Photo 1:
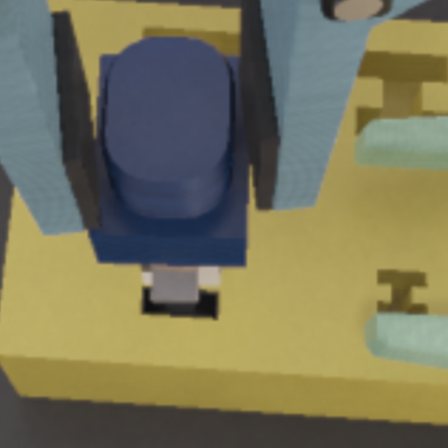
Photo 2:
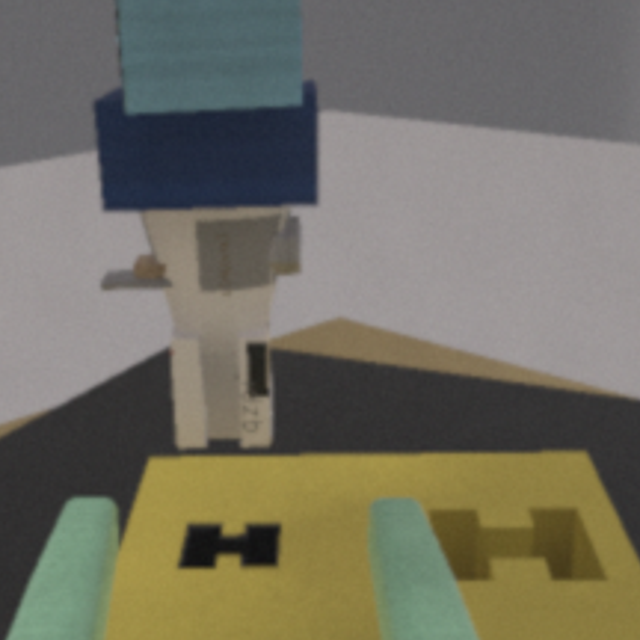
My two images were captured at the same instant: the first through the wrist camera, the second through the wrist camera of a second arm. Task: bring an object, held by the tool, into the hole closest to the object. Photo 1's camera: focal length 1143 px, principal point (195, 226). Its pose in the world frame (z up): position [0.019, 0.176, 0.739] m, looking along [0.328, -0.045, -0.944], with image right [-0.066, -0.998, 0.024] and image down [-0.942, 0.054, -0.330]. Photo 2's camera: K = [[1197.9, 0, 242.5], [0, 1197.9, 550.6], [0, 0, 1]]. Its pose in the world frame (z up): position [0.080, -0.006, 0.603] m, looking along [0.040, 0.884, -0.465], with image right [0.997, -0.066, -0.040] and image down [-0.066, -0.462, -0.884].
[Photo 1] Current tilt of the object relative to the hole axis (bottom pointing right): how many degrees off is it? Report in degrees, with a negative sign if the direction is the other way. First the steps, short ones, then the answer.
Bottom at (183, 249)
50 mm back along its center line: (171, 143)
If it were straight, that would be at (187, 144)
The difference has a component of 16.0 px left
At about 6.71 px/mm, that's 16.0 / 6.71 = 2.4 mm
Its back end leans asin(2.4 / 50) = 3° that way, so its bottom points right
Answer: 3
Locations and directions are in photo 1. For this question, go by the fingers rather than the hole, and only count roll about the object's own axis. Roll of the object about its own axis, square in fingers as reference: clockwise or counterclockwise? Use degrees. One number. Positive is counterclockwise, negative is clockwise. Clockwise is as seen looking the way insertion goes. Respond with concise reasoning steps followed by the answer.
Across its bottom, its midline runs from (147, 248) to (218, 250)
Square in the fingers, that would run from (147, 252) to (218, 245)
So it's rolled about 8° clockwise
Answer: -8
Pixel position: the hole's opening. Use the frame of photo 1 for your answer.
(181, 279)
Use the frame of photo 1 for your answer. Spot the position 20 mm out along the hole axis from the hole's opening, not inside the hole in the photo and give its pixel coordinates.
(183, 249)
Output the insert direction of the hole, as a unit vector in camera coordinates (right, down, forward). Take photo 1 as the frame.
[-0.02, 0.33, 0.94]
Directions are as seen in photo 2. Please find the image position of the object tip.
(226, 432)
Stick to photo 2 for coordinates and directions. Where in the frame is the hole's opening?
(231, 544)
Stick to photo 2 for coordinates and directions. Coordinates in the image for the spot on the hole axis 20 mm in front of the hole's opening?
(225, 431)
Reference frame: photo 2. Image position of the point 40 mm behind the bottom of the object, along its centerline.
(213, 167)
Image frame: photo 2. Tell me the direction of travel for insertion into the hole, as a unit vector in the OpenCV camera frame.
[0.04, 0.88, 0.47]
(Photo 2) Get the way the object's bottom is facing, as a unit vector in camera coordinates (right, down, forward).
[0.04, 0.91, 0.42]
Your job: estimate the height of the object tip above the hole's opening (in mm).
19.9 mm
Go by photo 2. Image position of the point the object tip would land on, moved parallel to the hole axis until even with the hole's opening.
(231, 544)
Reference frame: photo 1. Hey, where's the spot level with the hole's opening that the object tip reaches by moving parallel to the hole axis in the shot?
(181, 279)
